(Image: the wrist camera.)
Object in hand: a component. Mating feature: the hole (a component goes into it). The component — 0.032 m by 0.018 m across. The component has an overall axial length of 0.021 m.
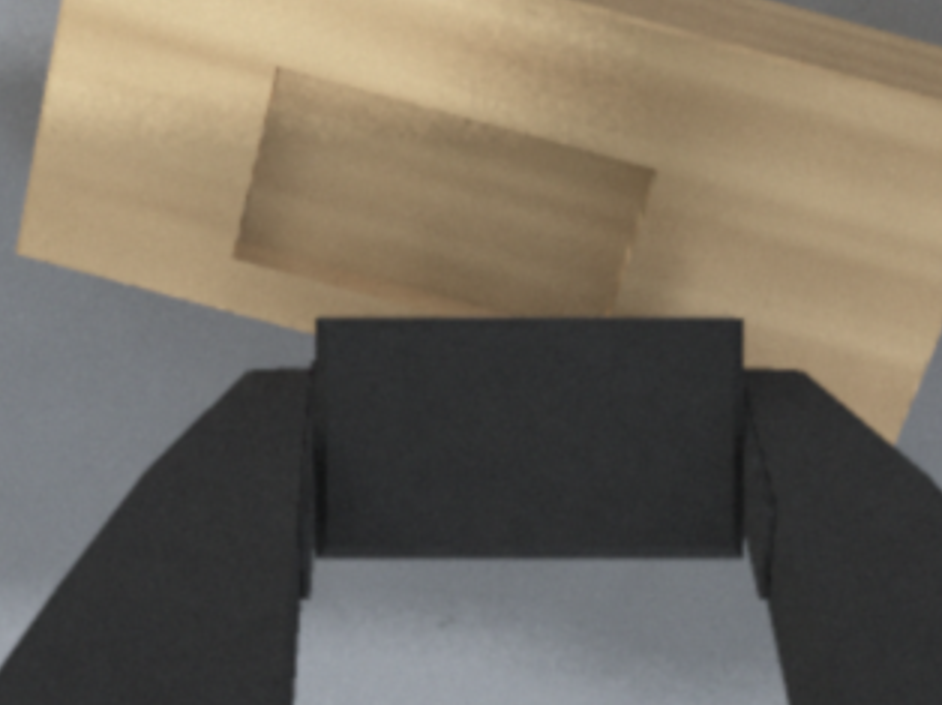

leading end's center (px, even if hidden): [517, 423]
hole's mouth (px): [440, 215]
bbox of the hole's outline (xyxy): [231, 66, 658, 357]
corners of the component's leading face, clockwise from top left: [336, 326], [697, 326], [697, 520], [336, 520]
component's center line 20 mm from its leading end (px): [529, 438]
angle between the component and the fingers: 29°
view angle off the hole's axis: 27°
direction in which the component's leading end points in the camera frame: [0.00, 0.03, 1.00]
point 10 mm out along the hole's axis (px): [428, 269]
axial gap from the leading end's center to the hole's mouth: 8.7 mm
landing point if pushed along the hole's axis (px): [524, 371]
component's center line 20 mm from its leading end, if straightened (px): [498, 561]
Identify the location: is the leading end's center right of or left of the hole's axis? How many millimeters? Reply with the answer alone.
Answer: right, 9.3 mm
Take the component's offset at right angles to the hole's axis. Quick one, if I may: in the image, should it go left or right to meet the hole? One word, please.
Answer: left
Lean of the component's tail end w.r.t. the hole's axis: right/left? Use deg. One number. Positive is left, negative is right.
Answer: -2
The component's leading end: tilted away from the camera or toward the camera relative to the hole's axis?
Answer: away
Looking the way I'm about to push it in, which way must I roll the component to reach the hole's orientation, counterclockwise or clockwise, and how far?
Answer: Clockwise, 15°.
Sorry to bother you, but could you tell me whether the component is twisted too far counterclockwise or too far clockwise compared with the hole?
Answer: Counterclockwise
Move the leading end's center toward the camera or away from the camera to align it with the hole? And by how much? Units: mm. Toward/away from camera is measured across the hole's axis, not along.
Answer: toward, 13.6 mm
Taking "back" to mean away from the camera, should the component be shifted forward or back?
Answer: forward
